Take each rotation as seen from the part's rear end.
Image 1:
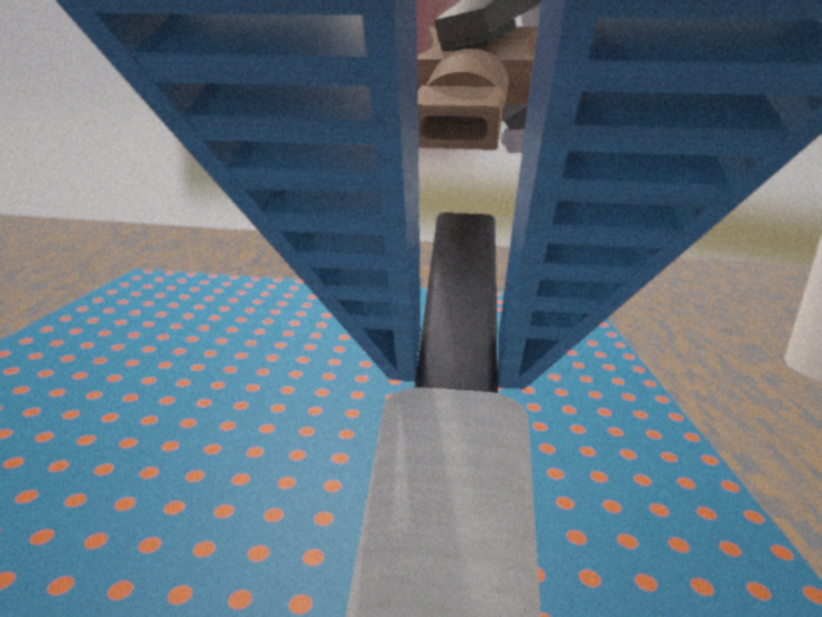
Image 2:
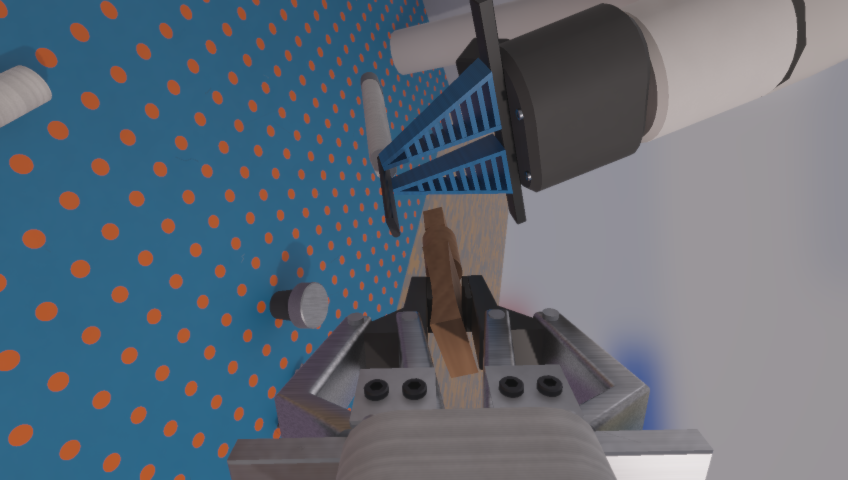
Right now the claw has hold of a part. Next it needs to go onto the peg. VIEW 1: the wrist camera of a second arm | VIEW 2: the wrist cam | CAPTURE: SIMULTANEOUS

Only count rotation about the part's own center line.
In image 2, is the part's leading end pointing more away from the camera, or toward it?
away
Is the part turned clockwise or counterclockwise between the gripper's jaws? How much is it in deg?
13 deg counterclockwise
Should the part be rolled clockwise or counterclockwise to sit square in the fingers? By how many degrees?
13 deg clockwise
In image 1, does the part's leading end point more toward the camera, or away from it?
toward
